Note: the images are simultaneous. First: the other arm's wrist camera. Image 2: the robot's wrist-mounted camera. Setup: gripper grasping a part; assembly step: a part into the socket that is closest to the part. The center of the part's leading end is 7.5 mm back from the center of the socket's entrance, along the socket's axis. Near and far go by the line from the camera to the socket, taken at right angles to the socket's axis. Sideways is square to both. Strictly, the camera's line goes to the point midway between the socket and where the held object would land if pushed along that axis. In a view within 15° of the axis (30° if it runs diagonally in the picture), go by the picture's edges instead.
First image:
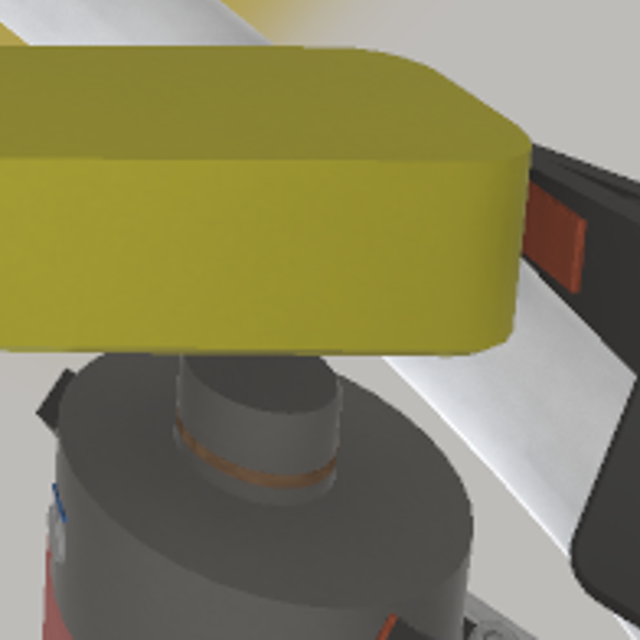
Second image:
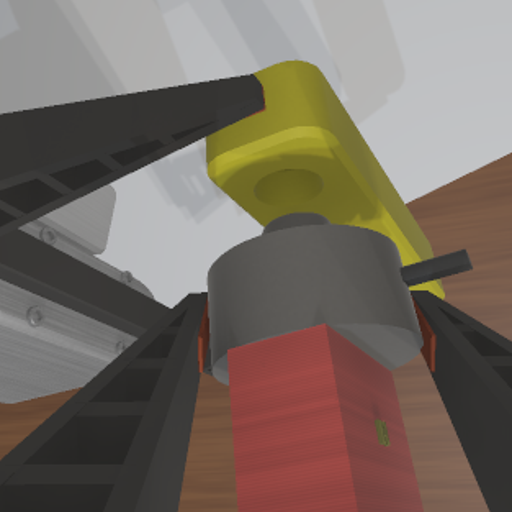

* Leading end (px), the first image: (259, 366)
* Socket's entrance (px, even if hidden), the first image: (283, 282)
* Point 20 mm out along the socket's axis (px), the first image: (269, 498)
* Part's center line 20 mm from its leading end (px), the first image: (243, 575)
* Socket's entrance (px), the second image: (288, 188)
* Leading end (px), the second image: (296, 229)
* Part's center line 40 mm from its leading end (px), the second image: (338, 494)
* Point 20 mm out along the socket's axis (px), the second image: (303, 294)
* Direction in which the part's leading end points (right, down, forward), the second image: [-0.10, -0.79, 0.61]
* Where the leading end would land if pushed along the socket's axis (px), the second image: (291, 192)
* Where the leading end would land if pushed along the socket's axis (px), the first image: (264, 283)
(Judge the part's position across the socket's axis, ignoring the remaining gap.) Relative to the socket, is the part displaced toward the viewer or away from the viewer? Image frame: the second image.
Away from the viewer
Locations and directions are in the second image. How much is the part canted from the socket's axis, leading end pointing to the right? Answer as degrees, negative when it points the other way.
-1
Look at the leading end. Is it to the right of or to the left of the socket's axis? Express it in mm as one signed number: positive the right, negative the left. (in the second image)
0.4
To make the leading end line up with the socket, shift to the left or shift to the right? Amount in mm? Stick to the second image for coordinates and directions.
Left, 0.4 mm
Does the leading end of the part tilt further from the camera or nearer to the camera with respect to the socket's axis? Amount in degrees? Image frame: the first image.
Nearer, 1 deg
